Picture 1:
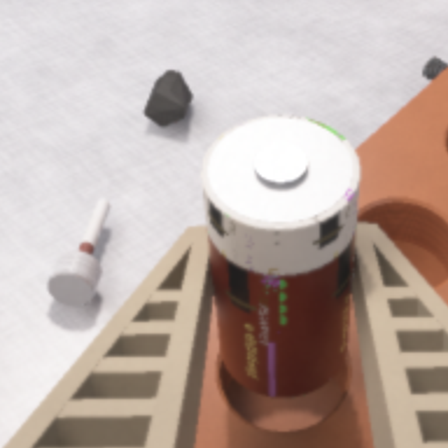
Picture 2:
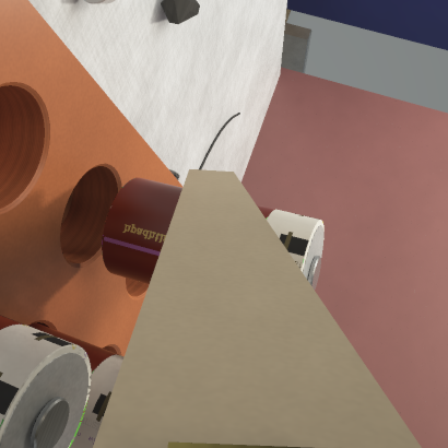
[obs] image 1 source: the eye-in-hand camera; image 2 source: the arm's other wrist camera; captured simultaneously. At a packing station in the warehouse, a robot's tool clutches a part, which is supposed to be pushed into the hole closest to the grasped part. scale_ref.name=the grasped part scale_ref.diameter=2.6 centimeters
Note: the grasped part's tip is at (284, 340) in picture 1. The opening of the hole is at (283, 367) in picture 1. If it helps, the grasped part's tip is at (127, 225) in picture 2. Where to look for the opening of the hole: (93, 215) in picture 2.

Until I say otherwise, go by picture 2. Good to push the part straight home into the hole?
Yes. It's lined up and straight, so push it straight in.
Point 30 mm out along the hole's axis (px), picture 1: (284, 285)
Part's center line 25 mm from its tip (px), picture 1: (282, 263)
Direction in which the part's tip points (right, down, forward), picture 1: [0.00, 0.74, 0.67]
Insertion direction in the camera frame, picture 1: [-0.01, 0.72, 0.69]
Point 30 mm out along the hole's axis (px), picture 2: (192, 244)
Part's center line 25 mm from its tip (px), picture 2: (214, 248)
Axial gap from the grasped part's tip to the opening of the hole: 11 mm
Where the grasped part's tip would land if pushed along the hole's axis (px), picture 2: (93, 215)
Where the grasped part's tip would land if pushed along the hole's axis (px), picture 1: (283, 367)

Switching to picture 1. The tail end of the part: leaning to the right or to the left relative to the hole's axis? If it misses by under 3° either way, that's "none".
none
